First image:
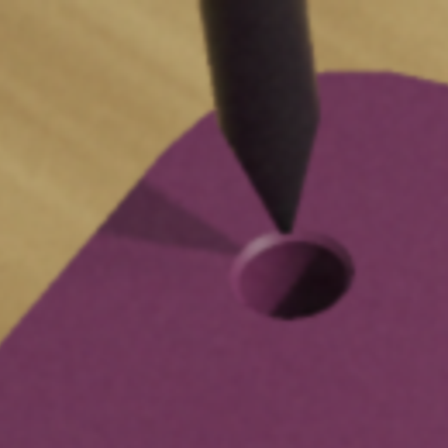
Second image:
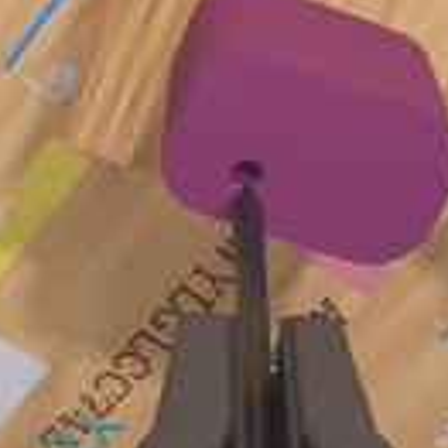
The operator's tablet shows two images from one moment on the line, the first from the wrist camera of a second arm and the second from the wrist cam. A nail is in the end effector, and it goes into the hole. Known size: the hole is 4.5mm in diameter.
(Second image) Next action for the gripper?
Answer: It's lined up and straight, so slide it straight in.

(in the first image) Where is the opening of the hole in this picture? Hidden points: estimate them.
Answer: (292, 274)

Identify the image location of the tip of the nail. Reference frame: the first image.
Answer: (285, 229)

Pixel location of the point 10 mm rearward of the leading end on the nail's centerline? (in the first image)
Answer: (257, 36)

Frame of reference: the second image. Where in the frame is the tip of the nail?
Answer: (246, 184)

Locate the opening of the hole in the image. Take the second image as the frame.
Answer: (246, 175)

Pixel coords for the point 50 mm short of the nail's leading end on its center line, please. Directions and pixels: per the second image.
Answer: (256, 422)

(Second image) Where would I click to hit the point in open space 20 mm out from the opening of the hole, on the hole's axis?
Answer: (250, 253)

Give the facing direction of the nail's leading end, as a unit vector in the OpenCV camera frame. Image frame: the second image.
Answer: [-0.01, -0.35, 0.94]

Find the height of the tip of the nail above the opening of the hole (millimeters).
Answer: 2.4 mm

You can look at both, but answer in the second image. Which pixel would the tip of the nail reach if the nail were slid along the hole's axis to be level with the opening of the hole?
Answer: (246, 175)

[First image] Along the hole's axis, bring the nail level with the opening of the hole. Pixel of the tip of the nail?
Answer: (291, 272)
